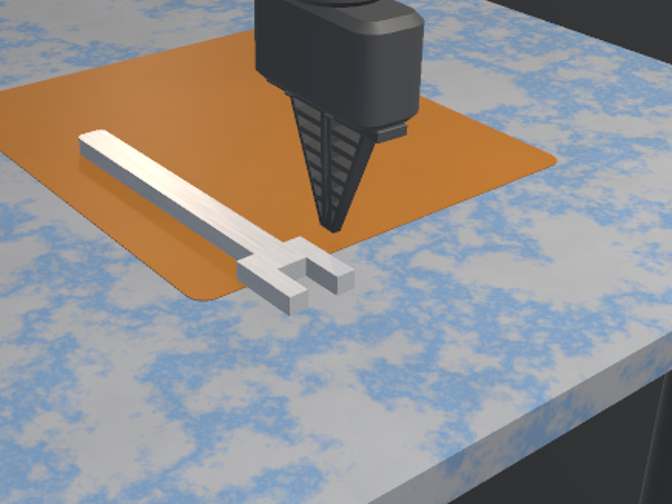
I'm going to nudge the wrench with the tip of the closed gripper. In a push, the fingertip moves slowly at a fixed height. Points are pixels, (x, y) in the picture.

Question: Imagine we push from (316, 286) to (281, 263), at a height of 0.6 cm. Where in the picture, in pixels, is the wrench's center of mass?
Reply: (203, 214)

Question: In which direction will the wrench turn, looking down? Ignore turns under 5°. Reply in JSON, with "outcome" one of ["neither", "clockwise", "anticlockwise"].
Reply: {"outcome": "neither"}
